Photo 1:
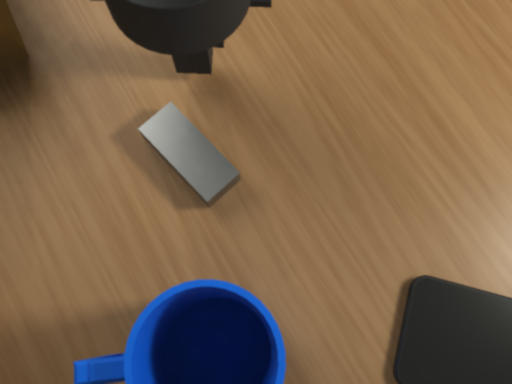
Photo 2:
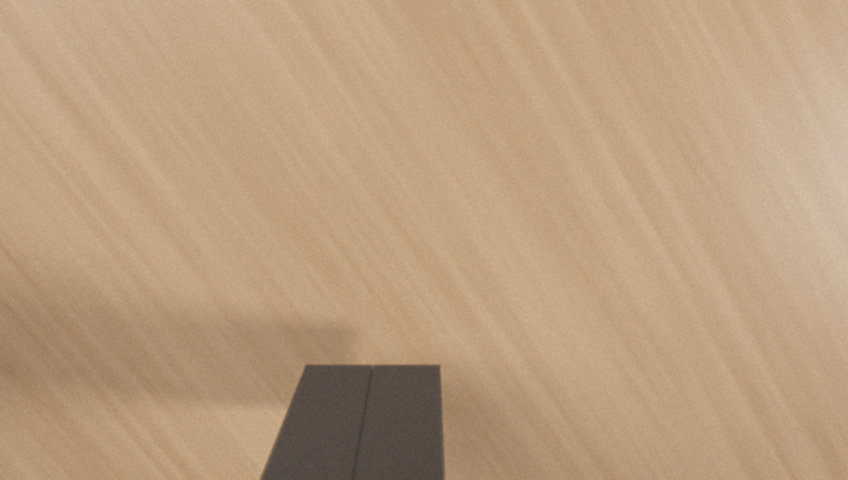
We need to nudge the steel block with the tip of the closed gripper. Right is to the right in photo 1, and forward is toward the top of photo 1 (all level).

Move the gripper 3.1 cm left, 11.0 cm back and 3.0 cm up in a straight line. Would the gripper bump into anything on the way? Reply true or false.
false
